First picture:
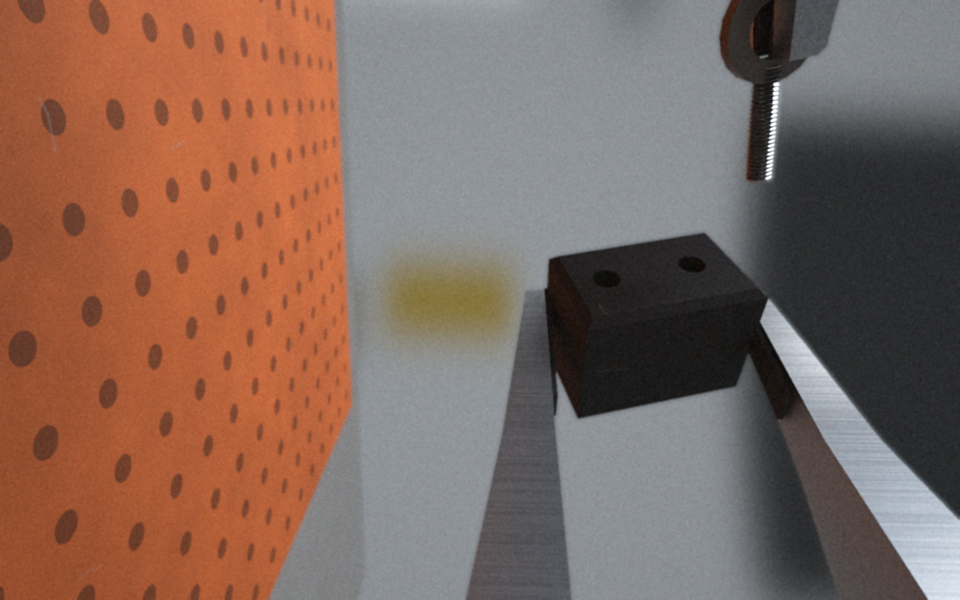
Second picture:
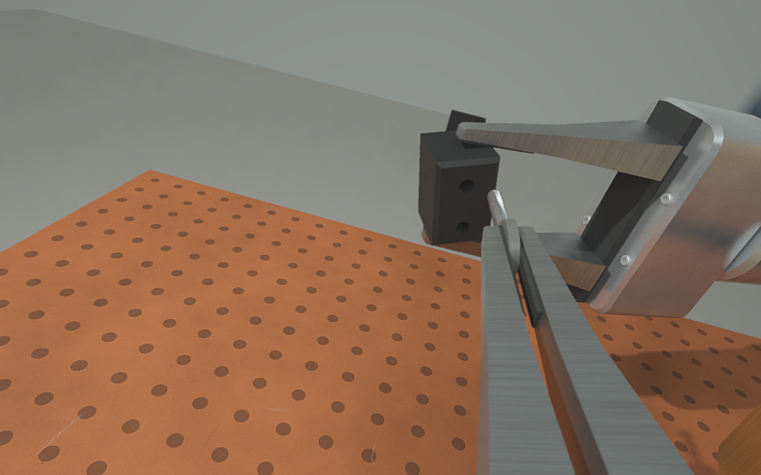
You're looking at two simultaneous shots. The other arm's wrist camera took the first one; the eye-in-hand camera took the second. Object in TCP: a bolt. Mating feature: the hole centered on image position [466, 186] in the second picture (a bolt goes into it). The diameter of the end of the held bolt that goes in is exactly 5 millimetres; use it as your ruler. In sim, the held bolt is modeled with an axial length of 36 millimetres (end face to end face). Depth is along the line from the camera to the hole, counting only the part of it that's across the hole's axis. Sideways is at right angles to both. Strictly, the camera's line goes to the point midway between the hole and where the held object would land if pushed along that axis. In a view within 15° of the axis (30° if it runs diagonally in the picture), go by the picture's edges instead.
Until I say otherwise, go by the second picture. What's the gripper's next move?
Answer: Tilt the bolt's rear end 12° right, pivoting on its tip. Shift the bolt 7 mm left and 6 mm to the far side. Then guide it straight in.
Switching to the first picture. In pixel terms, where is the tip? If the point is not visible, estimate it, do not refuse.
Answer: (758, 178)
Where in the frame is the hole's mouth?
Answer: (691, 264)
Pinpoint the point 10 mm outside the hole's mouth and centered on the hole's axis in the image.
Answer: (701, 226)
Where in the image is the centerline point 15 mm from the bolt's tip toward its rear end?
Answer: (764, 100)
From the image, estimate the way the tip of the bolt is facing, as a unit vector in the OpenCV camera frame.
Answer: [0.16, 0.86, 0.49]
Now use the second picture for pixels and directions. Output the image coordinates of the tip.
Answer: (494, 195)
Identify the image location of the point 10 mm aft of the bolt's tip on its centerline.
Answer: (498, 213)
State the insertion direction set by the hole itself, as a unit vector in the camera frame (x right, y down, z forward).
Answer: [-0.15, -0.58, 0.80]
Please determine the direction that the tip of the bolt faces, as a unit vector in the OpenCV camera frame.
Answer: [0.04, -0.66, 0.75]
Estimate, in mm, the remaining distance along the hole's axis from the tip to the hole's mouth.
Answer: 21 mm
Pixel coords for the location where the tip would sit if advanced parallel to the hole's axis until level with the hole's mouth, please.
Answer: (475, 167)
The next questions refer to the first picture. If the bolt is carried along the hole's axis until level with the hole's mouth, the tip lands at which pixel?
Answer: (732, 265)
